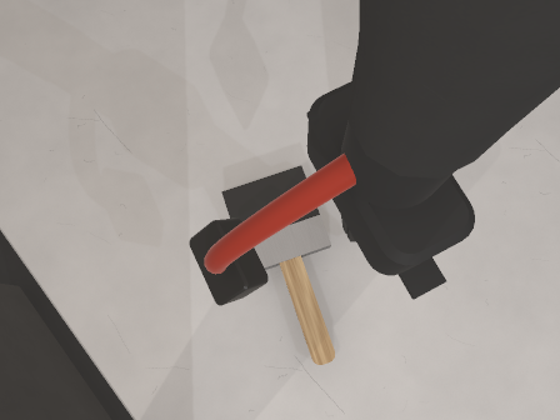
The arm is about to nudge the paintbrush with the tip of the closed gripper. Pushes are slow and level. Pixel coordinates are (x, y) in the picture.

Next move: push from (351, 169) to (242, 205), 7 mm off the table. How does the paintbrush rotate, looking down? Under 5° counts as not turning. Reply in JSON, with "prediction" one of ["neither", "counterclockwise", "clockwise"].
{"prediction": "counterclockwise"}
